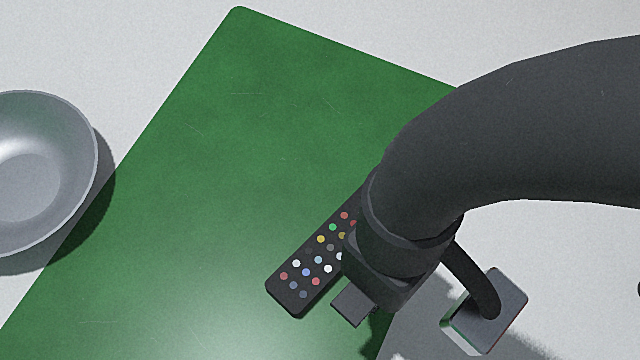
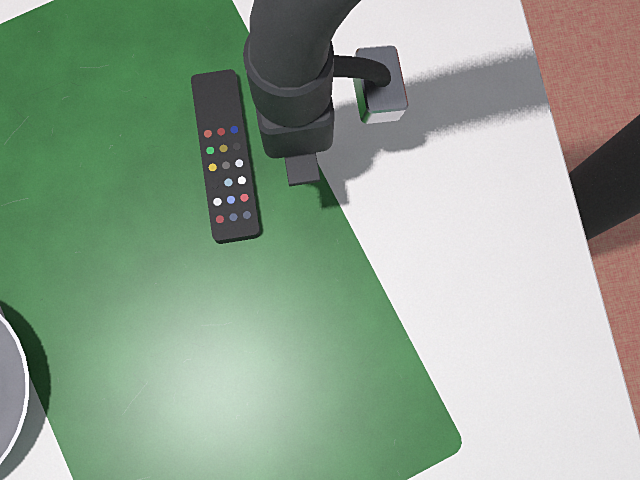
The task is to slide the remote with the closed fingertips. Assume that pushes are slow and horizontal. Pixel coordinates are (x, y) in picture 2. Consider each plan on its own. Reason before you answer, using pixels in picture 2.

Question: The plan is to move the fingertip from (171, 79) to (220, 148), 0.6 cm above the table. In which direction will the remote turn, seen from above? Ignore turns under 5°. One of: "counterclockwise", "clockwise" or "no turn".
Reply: Center of mass: (225, 155)
The line of the push goes through the center of mass.
The fingertip meets that side 64° from head-on, so it slides along it, and the force ends up left of the center of mass.
That turns it clockwise.
Answer: clockwise

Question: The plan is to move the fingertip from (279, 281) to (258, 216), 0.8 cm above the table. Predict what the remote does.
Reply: Center of mass: (225, 155)
Looking along the push, its line passes 1.2 cm right of the center of mass.
The fingertip meets that side 54° from head-on, so it slides along it, and the force ends up near the center of mass.
Answer: It slides along with almost no turn.
